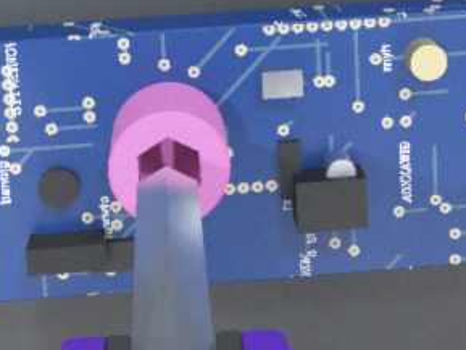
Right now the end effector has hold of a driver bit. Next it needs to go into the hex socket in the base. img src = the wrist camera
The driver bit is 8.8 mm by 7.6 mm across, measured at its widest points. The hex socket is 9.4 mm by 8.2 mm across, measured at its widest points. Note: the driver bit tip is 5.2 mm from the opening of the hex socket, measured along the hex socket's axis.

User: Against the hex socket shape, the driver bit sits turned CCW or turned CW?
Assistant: CW

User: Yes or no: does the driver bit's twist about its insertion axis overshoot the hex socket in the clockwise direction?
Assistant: Yes

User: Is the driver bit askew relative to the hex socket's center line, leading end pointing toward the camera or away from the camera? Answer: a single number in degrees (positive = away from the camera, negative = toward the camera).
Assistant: -3

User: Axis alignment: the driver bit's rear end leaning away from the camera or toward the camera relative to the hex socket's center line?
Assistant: Away

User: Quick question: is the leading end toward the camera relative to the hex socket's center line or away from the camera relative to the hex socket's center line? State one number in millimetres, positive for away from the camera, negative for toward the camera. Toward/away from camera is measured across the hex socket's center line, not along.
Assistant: 1.0

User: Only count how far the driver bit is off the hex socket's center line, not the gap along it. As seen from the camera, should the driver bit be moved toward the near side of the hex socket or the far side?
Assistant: near

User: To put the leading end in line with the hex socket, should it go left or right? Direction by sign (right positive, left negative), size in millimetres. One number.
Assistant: 0.4
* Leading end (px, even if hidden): [167, 196]
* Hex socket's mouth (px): [169, 170]
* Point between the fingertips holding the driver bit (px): [174, 348]
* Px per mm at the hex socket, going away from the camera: 7.2
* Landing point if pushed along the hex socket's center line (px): [166, 178]
